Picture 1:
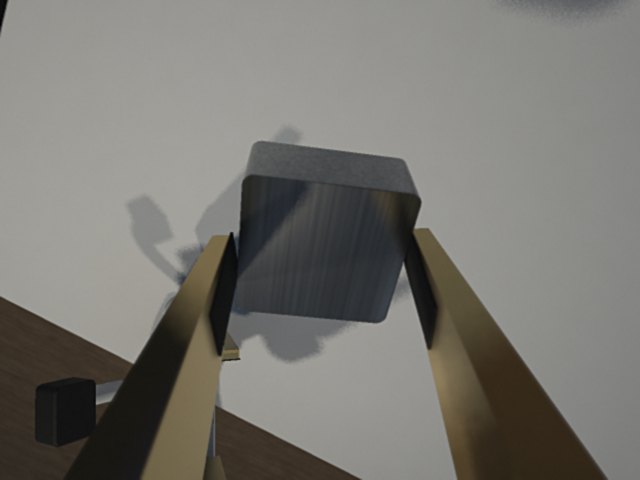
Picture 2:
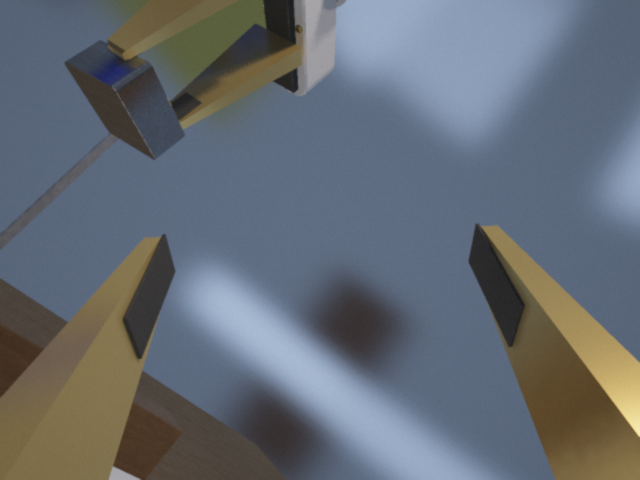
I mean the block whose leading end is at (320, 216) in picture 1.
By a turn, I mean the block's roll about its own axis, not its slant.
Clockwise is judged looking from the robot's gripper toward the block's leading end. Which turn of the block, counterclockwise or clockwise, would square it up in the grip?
Counterclockwise
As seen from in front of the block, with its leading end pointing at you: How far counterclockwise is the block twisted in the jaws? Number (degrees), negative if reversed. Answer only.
10
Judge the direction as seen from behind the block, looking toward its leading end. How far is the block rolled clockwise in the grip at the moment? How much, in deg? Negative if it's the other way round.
10
